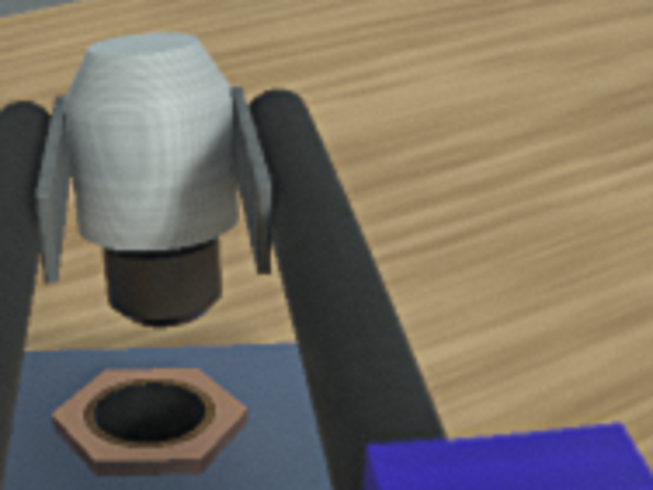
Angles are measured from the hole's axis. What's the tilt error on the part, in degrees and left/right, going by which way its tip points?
2.4° right

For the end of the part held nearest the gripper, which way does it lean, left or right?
left

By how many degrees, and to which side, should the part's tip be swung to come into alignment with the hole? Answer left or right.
2.4 degrees, left

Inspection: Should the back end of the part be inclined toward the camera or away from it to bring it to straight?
The back end should be inclined 2.7° toward the camera.

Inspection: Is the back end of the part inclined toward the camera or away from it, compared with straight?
The back end is inclined 2.7° away from the camera.

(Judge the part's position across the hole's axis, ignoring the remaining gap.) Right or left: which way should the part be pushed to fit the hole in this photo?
It should be pushed to the left.

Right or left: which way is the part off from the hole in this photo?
It's off to the right.
